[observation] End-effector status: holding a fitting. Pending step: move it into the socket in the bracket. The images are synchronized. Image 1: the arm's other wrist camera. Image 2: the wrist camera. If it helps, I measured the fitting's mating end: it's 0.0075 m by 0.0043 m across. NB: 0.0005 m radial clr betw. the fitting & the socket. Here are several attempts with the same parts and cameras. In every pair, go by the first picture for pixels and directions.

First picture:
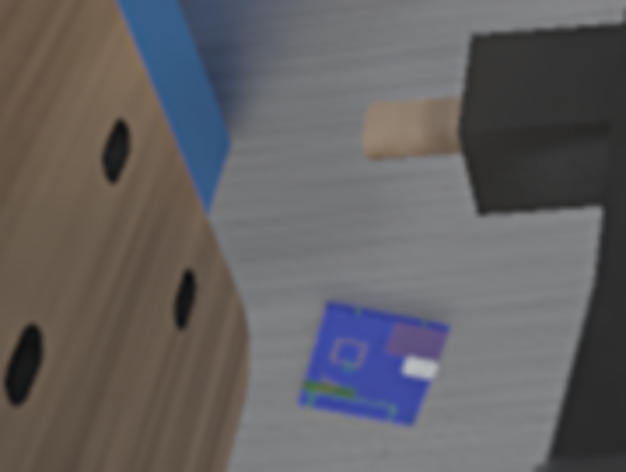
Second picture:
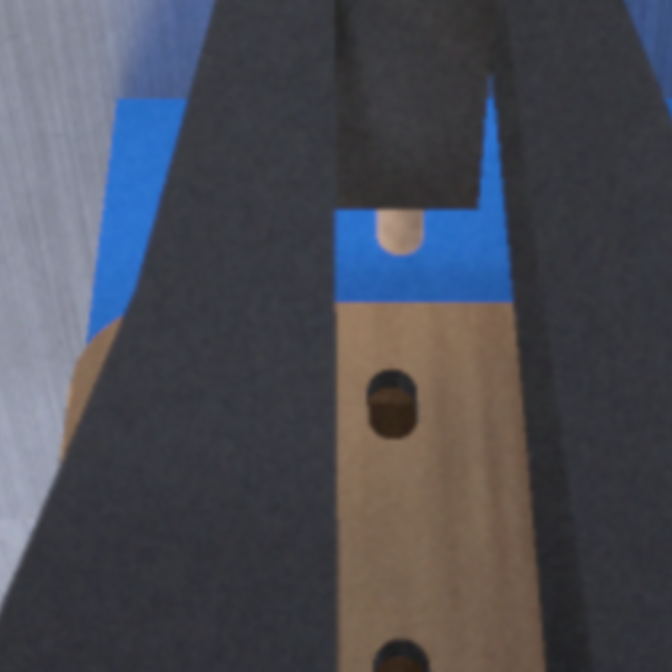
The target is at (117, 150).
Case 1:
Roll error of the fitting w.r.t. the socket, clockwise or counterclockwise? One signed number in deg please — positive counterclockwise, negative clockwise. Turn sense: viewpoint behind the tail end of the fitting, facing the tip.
0.0
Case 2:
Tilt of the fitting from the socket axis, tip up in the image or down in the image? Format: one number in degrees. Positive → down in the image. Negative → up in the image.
0.0
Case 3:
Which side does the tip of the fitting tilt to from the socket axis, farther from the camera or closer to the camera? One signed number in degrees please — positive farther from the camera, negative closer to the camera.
0.0
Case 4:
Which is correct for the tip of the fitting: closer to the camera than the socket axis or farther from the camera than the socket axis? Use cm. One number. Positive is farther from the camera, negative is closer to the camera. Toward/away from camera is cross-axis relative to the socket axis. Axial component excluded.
0.0

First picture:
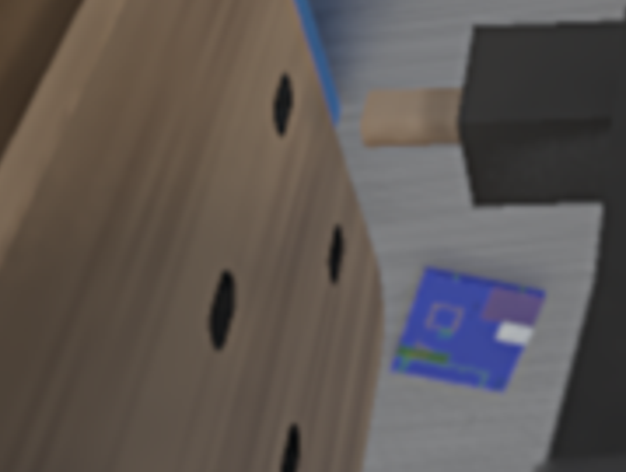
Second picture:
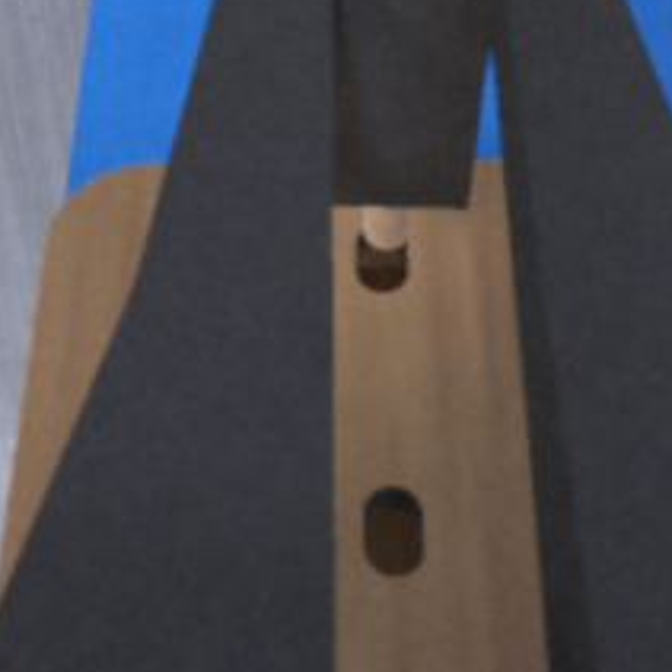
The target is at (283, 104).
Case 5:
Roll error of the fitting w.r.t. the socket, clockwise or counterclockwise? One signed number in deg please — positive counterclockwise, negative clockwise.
-0.6
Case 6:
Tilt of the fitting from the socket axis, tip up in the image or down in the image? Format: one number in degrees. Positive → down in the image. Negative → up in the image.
-2.3
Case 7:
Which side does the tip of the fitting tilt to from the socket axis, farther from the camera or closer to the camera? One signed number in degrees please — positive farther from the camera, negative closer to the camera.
-0.5
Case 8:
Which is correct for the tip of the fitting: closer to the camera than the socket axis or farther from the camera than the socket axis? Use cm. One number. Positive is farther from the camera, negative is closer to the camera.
-0.3

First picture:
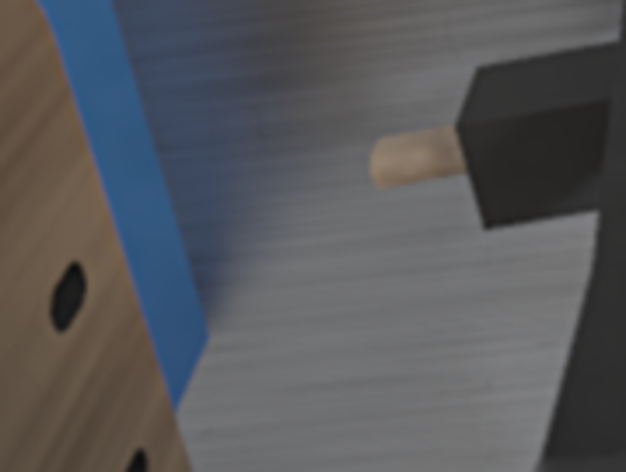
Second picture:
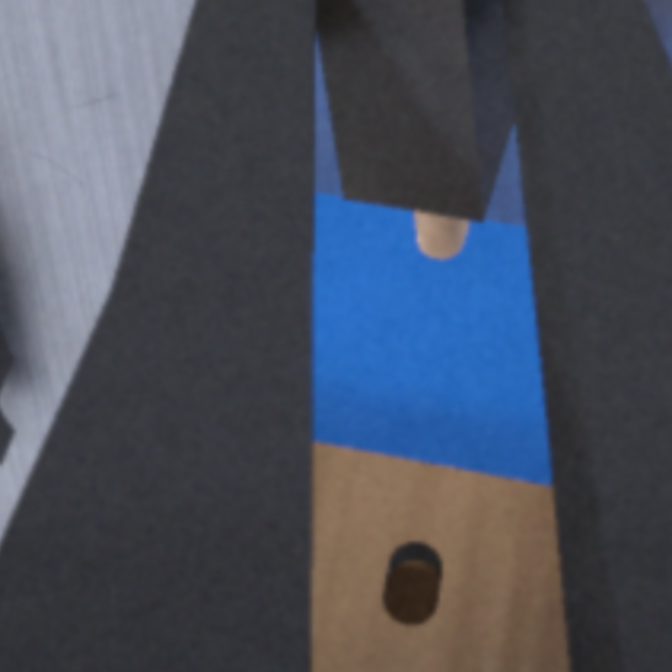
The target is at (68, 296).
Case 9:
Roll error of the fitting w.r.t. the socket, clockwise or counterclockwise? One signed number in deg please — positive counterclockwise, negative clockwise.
-5.7
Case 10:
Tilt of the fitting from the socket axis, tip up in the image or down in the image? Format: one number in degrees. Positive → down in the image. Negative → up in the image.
5.4
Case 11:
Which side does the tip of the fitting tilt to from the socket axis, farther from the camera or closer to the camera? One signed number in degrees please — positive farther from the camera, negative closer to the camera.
3.9
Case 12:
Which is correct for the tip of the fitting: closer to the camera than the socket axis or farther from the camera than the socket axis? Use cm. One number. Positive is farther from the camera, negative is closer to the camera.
1.5

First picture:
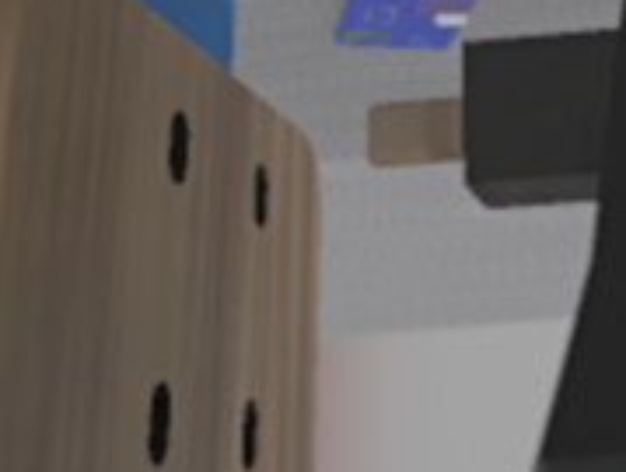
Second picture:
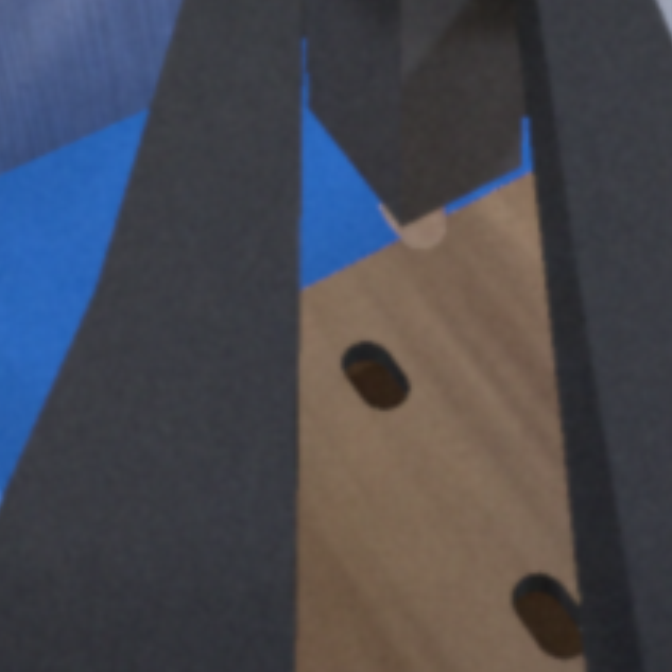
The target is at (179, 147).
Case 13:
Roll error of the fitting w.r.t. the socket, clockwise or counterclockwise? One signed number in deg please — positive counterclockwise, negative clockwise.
-1.0
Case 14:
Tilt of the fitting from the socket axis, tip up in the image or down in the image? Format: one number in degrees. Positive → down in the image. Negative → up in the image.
0.3
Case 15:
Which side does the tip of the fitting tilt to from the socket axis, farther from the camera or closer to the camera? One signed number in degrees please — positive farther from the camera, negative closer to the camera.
1.1
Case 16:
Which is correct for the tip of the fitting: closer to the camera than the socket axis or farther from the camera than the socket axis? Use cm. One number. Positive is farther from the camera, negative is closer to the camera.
0.5

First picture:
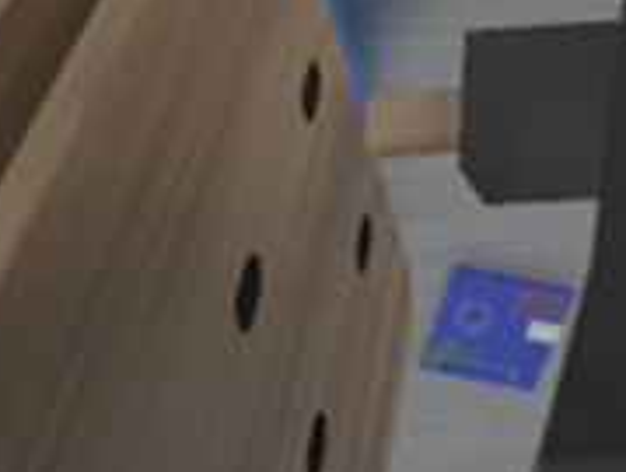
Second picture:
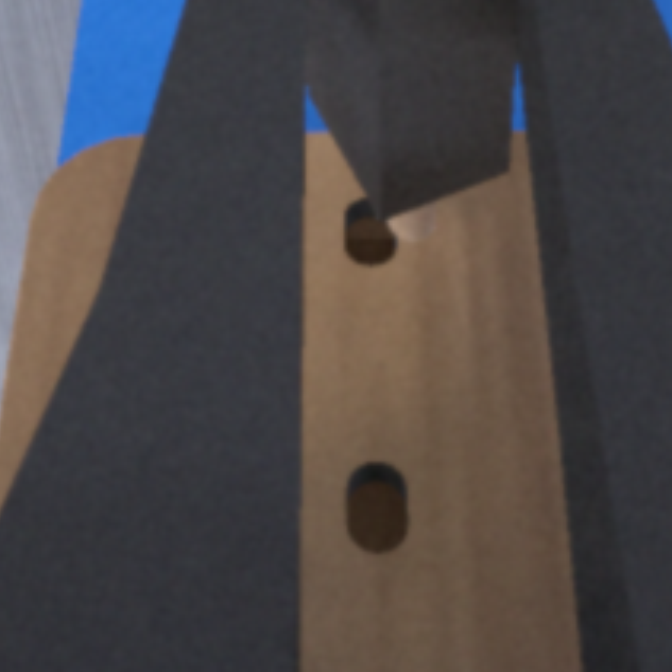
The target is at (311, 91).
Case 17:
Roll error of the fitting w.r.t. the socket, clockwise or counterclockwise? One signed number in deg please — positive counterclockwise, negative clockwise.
24.2
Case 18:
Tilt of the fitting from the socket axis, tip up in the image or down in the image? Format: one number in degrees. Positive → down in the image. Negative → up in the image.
-0.3
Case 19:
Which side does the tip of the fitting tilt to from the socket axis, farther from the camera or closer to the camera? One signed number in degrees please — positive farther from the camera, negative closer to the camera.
1.5
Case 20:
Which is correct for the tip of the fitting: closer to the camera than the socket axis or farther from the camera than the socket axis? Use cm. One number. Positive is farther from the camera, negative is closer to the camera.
0.0

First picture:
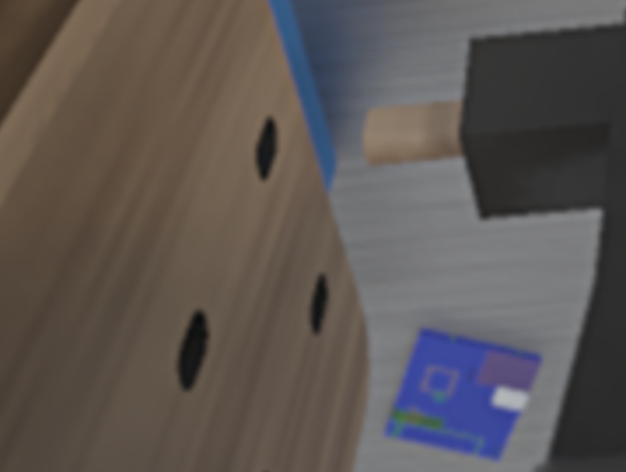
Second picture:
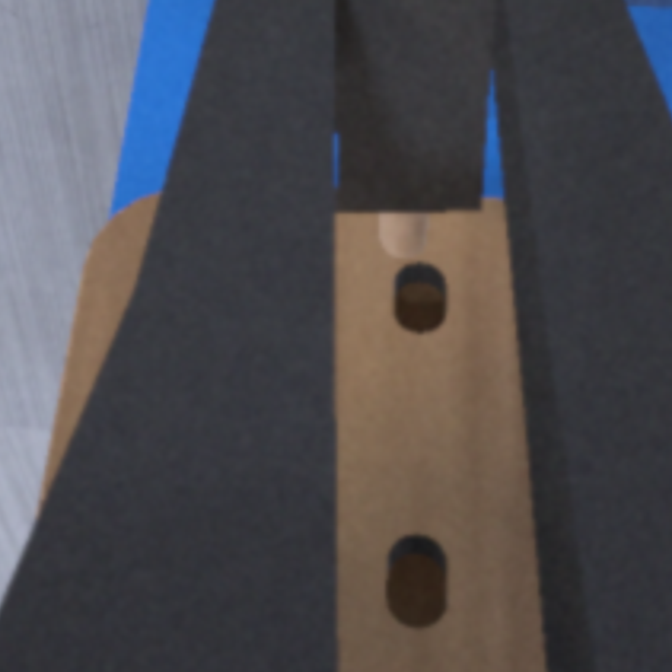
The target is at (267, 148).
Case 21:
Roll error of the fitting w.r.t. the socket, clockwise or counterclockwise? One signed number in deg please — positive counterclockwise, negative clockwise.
2.9
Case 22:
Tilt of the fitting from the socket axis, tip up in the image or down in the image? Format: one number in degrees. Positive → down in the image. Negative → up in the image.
1.6
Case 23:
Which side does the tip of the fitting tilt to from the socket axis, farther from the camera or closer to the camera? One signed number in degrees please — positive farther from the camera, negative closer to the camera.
-1.0
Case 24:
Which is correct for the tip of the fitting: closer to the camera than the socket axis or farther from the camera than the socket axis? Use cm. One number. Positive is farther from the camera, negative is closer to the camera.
-0.2
